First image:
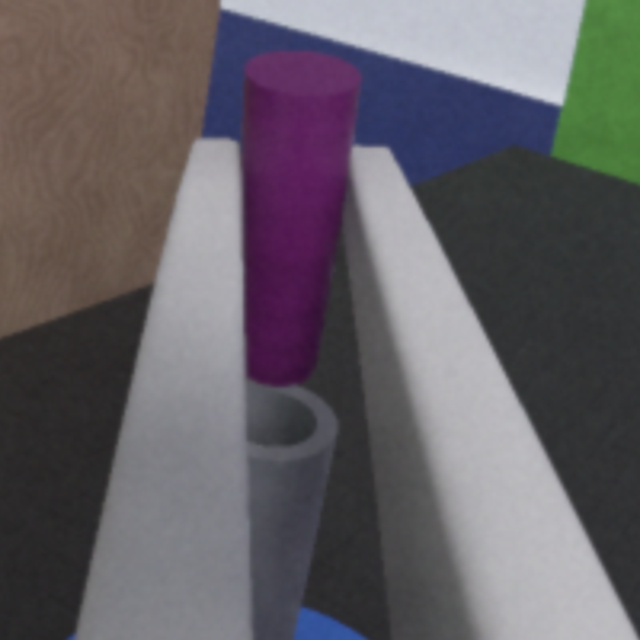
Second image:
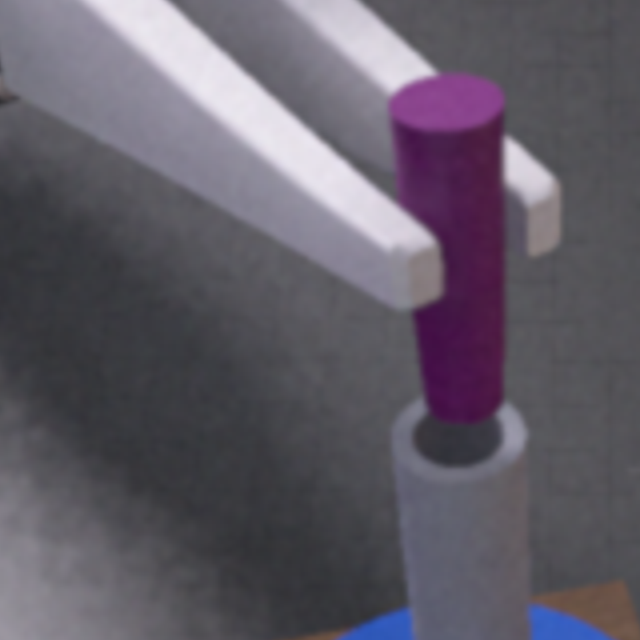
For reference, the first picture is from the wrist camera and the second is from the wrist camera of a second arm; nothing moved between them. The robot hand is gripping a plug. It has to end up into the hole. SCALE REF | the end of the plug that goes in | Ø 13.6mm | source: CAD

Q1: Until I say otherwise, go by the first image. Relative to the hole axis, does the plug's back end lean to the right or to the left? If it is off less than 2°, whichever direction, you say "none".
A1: Left
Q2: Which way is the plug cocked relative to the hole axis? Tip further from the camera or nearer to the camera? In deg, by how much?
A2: 5° further
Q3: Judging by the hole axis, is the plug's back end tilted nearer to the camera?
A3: Yes
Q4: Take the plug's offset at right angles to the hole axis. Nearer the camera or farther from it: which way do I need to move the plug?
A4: Nearer the camera.
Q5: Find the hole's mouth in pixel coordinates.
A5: (269, 417)
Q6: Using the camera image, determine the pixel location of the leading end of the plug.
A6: (276, 362)
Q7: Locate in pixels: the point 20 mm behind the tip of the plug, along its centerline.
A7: (287, 243)
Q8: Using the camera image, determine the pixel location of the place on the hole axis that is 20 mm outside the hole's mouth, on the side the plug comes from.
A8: (288, 300)
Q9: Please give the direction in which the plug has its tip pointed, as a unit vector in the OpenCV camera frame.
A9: [-0.06, 0.91, 0.40]
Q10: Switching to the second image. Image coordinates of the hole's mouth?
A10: (458, 435)
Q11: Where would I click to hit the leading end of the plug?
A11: (464, 400)
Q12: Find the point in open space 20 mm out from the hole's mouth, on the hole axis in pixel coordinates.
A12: (450, 327)
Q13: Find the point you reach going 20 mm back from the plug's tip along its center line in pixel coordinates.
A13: (456, 277)
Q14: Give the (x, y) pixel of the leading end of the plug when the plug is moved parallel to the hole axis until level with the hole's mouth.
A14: (467, 443)
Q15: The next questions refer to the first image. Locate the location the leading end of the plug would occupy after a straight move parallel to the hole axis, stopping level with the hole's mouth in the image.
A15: (269, 408)
